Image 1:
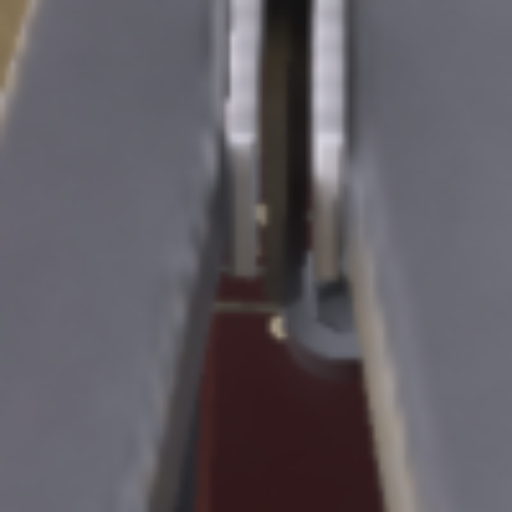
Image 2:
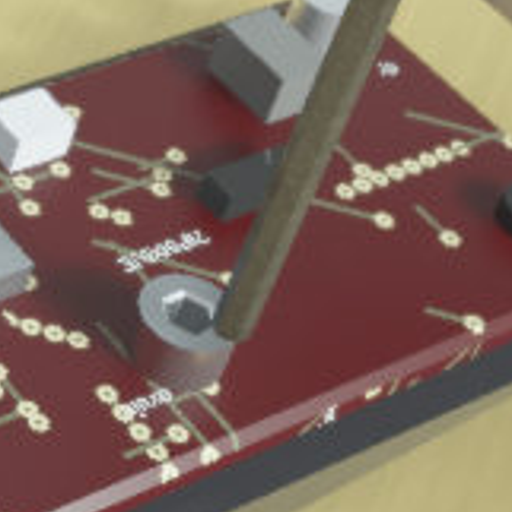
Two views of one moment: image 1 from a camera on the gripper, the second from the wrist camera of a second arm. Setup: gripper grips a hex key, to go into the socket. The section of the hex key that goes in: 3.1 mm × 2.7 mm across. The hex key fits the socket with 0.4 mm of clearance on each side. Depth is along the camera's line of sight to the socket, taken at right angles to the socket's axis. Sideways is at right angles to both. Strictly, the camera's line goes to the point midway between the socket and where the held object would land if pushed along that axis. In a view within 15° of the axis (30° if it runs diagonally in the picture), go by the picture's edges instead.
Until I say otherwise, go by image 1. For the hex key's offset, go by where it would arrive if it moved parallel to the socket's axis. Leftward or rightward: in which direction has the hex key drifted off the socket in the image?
Leftward
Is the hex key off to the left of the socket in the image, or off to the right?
It's off to the left.
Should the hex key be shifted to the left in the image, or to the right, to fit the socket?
It should be shifted to the right.
